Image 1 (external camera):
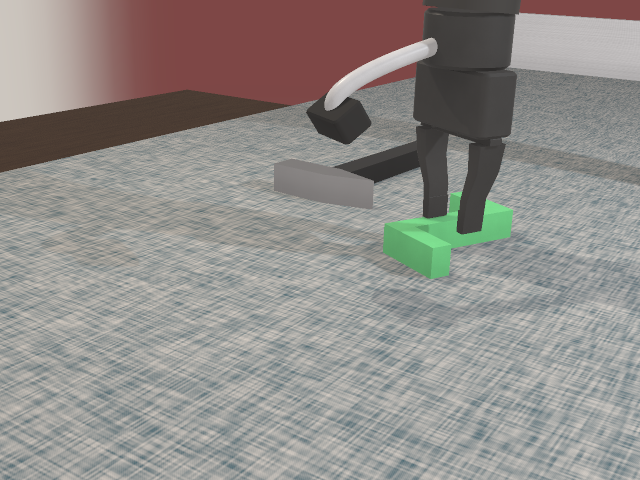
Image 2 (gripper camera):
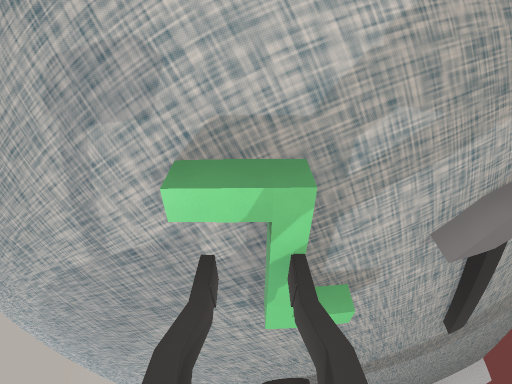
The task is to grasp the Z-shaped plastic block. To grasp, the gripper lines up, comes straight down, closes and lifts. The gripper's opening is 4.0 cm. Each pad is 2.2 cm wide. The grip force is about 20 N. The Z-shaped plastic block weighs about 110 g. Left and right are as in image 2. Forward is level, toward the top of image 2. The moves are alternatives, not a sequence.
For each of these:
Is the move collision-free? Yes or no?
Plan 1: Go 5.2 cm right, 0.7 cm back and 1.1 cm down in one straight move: No
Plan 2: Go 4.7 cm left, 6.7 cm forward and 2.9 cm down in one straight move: No
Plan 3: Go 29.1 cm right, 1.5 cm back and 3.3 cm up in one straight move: Yes
